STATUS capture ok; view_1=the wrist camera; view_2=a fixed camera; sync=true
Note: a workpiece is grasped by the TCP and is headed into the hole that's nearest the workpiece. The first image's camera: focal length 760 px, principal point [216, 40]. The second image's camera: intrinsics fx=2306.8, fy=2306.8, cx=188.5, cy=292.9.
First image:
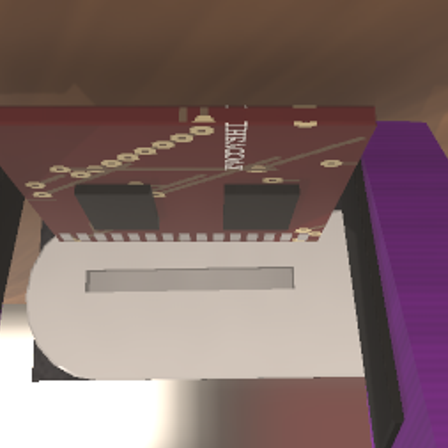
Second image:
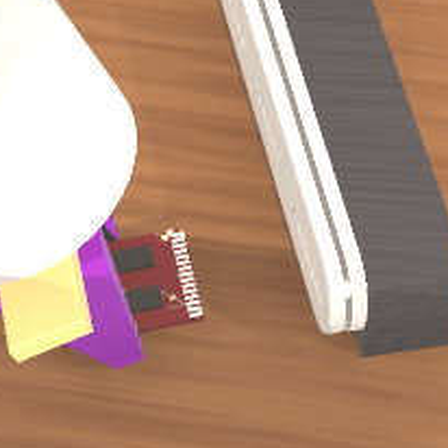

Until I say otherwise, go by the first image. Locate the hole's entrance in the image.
[189, 279]

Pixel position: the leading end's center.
[188, 235]

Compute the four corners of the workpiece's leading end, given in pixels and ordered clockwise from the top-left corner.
[61, 228], [316, 228], [317, 241], [59, 241]

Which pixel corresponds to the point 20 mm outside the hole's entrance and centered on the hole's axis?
[182, 270]

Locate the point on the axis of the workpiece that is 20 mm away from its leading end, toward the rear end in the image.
[182, 186]

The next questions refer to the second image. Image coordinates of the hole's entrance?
[306, 254]

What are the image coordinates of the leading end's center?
[194, 273]

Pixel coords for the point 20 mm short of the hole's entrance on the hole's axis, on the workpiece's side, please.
[234, 264]

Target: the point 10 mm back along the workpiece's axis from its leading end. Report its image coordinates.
[157, 280]

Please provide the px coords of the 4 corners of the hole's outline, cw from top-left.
[293, 204], [321, 297], [320, 305], [292, 212]

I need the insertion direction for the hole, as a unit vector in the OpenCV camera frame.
[0.98, -0.13, 0.15]

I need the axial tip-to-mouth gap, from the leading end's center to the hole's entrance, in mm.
30.8

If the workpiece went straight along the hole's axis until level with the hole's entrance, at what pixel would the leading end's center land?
[304, 258]

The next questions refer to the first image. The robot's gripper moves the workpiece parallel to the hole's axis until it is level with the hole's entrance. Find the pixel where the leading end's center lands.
[198, 257]

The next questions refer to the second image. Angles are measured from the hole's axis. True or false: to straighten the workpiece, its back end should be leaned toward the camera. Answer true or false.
true

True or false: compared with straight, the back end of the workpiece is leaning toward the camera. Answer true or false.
false

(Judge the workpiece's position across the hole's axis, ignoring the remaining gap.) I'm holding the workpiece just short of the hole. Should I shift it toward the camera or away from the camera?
I should shift it toward the camera.

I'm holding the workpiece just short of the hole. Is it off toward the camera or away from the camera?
It's off away from the camera.

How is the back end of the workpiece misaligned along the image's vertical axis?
Tilted down

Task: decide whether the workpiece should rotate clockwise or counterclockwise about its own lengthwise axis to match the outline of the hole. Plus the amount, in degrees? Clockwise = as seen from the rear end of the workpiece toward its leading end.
1° counterclockwise
